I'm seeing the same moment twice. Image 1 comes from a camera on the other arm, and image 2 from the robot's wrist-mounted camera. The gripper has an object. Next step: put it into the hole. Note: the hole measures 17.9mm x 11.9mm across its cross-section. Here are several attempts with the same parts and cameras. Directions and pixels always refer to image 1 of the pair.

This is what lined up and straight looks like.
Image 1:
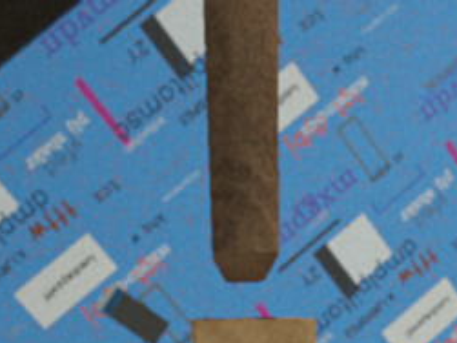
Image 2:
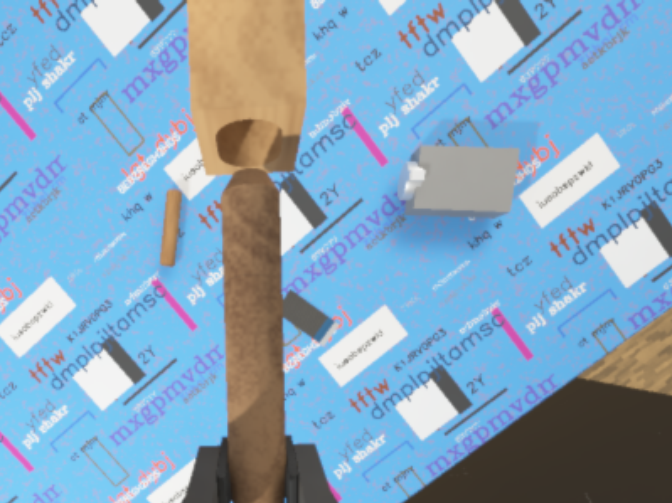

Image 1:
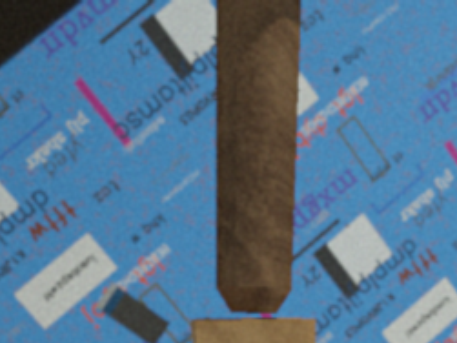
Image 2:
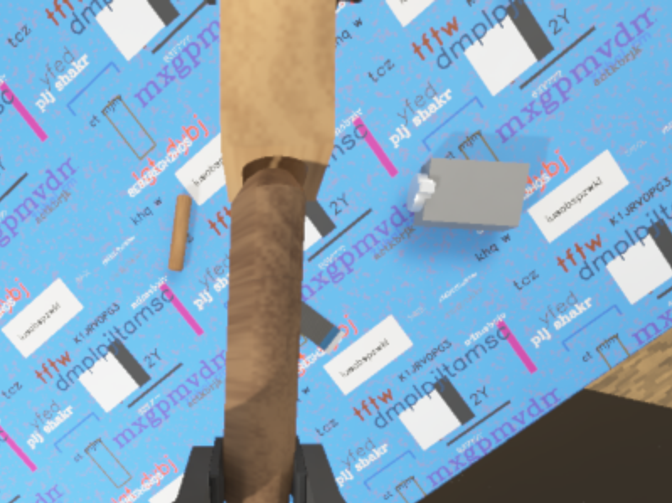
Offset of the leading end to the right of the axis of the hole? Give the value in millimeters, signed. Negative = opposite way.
1.4
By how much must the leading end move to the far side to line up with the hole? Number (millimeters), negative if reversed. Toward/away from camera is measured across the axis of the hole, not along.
1.6
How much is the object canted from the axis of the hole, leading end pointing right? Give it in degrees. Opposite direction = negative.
-2
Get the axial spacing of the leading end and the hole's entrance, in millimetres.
0.9 mm
